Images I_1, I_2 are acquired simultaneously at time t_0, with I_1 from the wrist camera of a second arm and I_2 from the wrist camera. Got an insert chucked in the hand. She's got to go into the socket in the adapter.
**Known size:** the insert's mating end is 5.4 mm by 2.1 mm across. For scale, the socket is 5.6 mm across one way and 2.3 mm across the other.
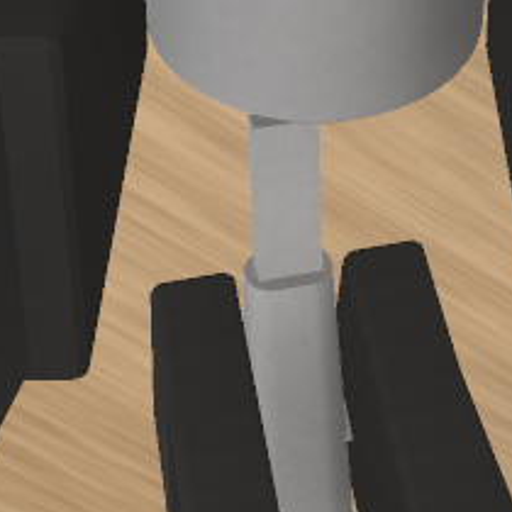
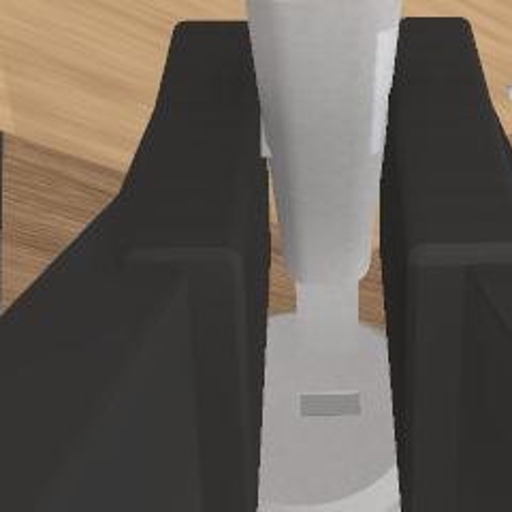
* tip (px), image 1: (282, 117)
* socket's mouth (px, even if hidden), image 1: (283, 28)
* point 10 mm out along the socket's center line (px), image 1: (282, 126)
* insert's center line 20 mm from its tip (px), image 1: (290, 321)
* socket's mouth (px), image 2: (328, 403)
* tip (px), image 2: (327, 343)
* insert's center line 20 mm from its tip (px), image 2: (326, 221)
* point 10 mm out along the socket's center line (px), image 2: (328, 336)
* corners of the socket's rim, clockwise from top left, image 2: (299, 393), (357, 392), (357, 413), (299, 414)
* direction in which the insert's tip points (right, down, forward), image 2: [0.00, 0.70, 0.71]
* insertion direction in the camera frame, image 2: [0.00, 0.82, 0.58]
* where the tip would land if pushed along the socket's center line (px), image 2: (328, 403)
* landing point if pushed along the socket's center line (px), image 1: (283, 28)
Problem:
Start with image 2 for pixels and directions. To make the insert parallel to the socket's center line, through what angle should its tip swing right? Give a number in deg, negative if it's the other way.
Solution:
0
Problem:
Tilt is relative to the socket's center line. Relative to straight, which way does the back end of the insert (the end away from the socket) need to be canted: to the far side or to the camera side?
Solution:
Far side
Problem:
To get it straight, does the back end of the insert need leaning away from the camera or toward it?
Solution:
Away from the camera
